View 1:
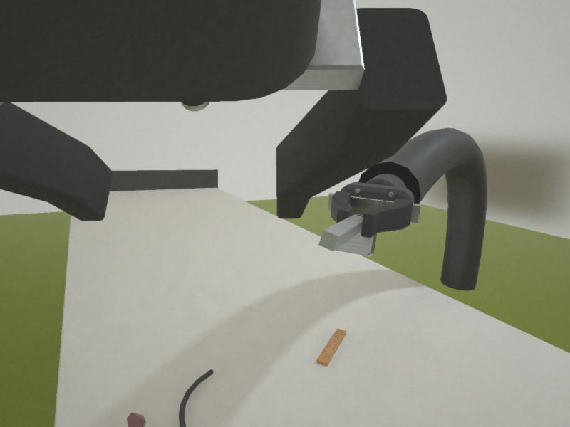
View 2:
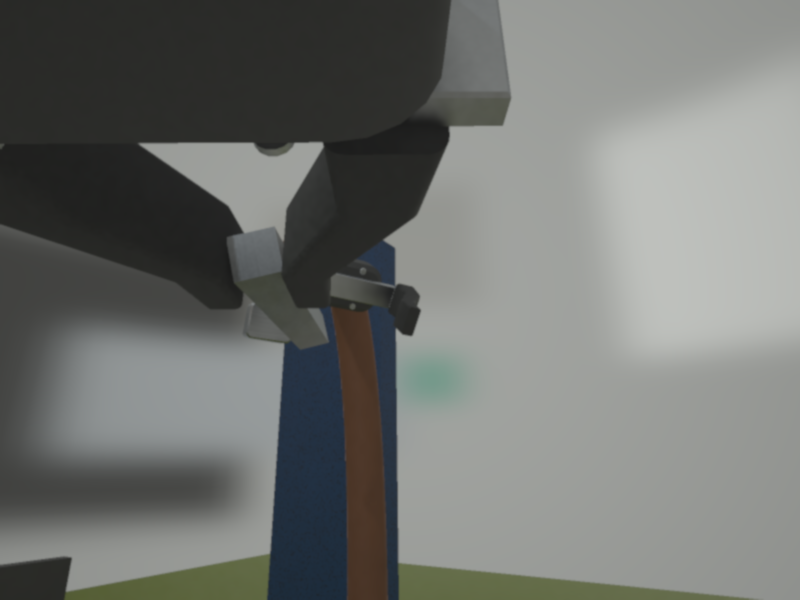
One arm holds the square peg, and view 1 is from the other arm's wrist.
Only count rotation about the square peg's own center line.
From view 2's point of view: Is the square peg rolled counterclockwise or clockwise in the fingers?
counterclockwise
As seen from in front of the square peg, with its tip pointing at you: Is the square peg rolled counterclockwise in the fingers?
no
